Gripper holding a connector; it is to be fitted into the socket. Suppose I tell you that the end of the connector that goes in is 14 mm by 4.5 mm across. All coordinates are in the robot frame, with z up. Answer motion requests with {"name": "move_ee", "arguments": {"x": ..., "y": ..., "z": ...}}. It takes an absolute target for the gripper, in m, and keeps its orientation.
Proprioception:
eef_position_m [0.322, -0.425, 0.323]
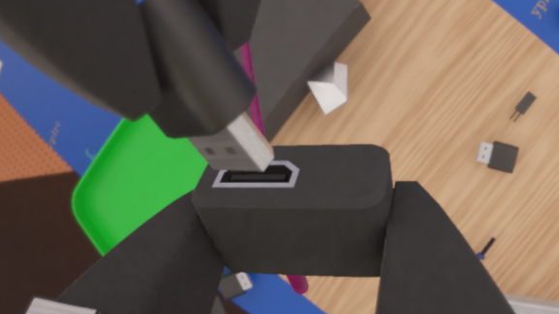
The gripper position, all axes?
[0.322, -0.425, 0.323]

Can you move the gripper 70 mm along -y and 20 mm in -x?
{"name": "move_ee", "arguments": {"x": 0.302, "y": -0.495, "z": 0.323}}
